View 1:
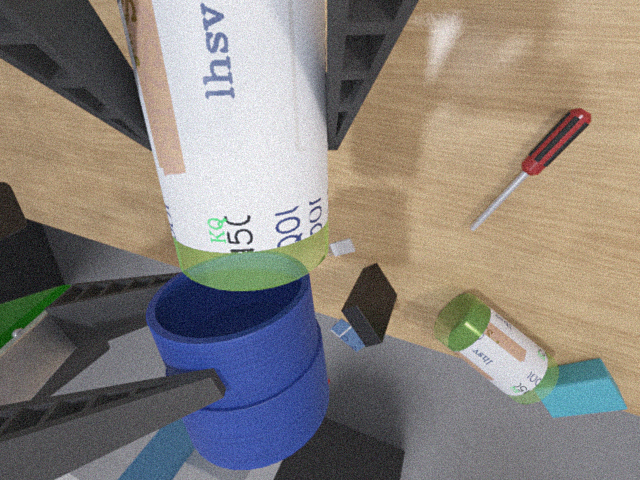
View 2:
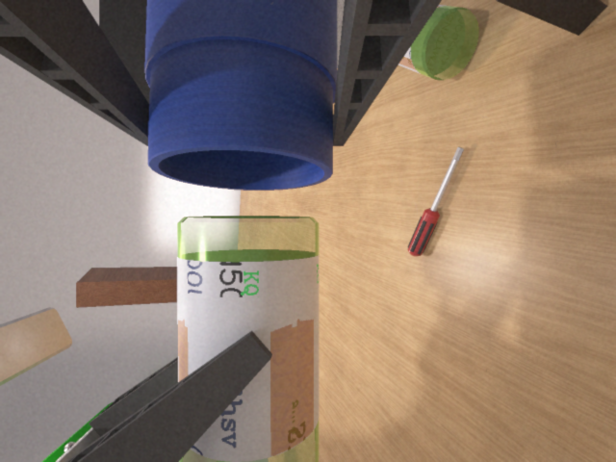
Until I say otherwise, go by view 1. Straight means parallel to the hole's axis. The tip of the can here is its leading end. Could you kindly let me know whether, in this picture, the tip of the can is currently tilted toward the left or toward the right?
The tip is tilted toward the left.
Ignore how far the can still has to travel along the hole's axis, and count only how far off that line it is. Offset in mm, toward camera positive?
3.7 mm
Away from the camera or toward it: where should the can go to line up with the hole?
Away from it
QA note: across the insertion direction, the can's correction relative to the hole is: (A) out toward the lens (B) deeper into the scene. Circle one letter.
B
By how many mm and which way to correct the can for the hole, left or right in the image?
11.4 mm left
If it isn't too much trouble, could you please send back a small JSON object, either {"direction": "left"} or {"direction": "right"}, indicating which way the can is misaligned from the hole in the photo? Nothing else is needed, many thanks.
{"direction": "right"}
